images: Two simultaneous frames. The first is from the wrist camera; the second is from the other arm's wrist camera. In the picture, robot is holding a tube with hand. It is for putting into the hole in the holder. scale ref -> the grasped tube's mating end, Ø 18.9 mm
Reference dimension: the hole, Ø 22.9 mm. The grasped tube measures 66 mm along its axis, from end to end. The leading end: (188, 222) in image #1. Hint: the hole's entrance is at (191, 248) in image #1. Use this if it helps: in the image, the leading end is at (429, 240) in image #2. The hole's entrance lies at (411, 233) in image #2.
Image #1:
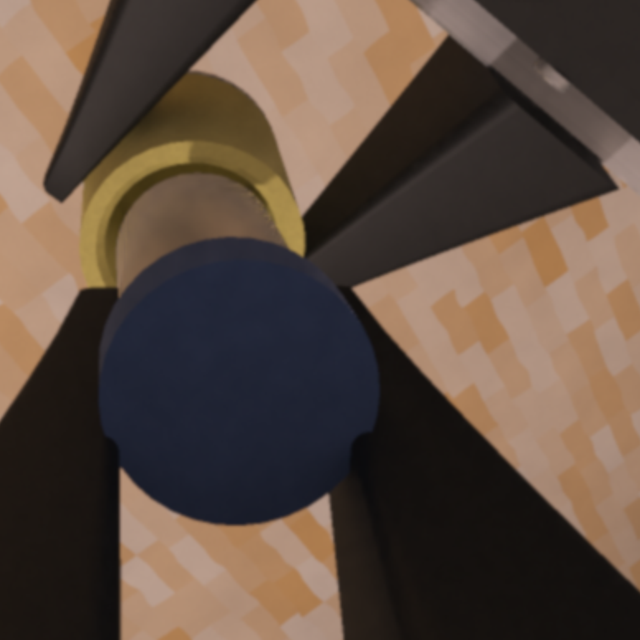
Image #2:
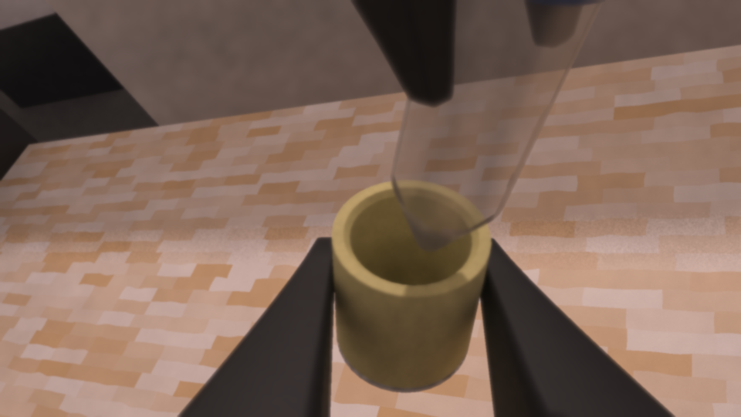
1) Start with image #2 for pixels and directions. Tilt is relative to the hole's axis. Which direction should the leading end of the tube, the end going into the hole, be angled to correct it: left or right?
right
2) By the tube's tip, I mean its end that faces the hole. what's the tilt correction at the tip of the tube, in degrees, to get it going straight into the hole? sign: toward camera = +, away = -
+8°
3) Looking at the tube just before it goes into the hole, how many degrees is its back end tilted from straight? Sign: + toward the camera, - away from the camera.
+8°
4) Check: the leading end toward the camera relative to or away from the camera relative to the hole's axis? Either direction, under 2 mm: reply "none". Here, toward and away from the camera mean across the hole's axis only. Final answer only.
Toward
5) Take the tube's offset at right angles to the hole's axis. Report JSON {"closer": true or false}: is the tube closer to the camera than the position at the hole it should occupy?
{"closer": true}
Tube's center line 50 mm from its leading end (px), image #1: (222, 337)
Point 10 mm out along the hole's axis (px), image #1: (195, 280)
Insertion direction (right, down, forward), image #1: [0.00, -0.41, 0.91]
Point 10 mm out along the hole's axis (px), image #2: (414, 193)
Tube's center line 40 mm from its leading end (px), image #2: (487, 69)
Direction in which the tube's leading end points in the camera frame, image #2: [-0.11, 0.59, 0.80]
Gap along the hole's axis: 1.0 mm
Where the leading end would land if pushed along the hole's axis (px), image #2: (428, 244)
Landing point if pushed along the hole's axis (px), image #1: (187, 219)
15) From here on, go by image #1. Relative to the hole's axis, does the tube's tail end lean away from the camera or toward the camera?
Toward
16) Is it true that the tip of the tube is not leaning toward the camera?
Yes
